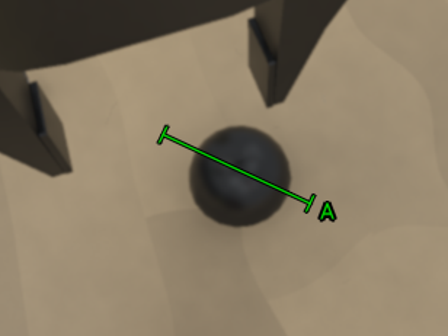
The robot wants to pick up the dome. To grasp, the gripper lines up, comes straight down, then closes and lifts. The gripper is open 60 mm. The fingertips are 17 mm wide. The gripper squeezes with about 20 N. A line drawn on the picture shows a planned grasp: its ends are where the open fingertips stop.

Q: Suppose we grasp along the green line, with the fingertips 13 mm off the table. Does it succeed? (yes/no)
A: no
